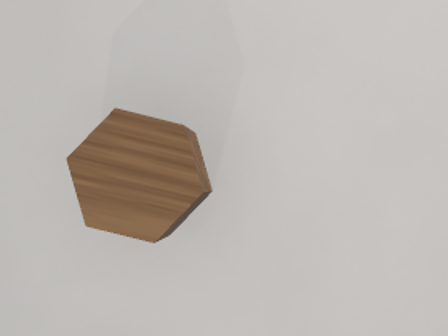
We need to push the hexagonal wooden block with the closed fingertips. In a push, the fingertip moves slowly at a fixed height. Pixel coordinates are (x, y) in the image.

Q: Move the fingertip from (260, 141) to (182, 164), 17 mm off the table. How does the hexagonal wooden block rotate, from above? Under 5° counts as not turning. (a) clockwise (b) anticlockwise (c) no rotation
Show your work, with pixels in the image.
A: In the image, it goes mostly left.
The center of mass is at (144, 176).
The push's line passes through the center of mass.
Pushing left, through the center of mass, slides it with almost no turn.
Answer: c
